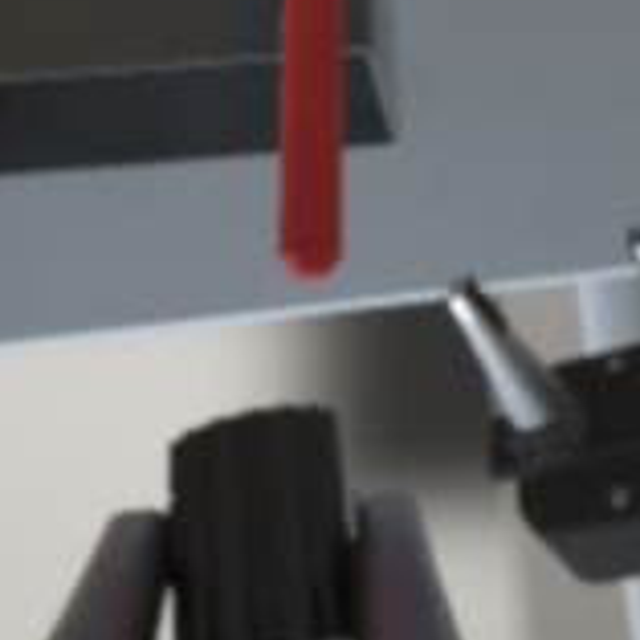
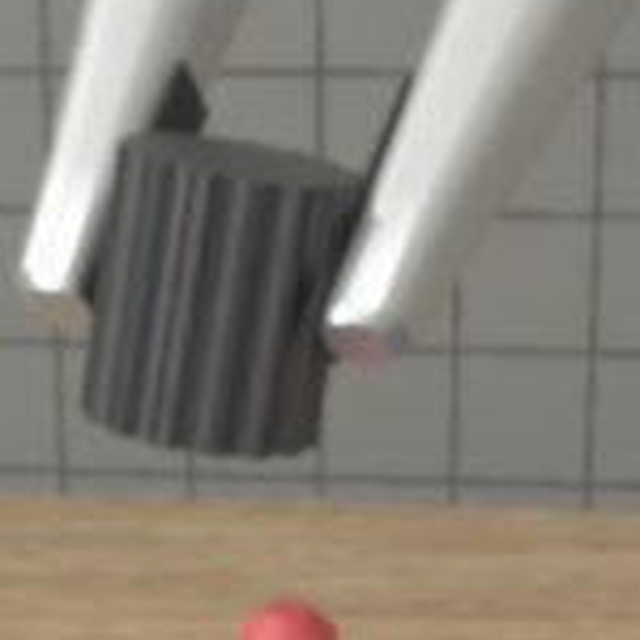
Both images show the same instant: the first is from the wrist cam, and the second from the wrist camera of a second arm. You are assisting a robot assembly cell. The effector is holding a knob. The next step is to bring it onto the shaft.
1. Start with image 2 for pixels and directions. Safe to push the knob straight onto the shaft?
No. Swing the knob's back end 10.2 degrees left and 3.4 degrees toward the camera, pivoting on its leading end. Move the knob 7.2 mm right. Then push it straight on.
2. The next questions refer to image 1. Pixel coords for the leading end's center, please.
(253,432)
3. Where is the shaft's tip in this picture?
(310,276)
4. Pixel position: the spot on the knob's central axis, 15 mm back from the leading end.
(264,591)
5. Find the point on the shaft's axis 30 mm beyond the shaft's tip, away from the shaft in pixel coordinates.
(305,581)
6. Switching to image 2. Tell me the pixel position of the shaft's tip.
(288,608)
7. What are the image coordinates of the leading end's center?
(198,425)
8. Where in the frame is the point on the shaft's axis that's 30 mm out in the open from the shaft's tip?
(285,248)
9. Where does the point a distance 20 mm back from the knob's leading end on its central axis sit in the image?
(238,176)
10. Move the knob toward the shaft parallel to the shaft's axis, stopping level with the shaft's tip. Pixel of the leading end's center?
(202,610)
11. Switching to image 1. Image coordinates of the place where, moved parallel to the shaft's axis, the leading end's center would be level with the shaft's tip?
(259,284)
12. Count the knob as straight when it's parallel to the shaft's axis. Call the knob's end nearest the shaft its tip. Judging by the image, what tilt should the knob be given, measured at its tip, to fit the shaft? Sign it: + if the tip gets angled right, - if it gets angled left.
7.1°
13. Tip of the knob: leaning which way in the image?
Left
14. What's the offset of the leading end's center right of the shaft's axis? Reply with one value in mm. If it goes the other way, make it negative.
-6.2
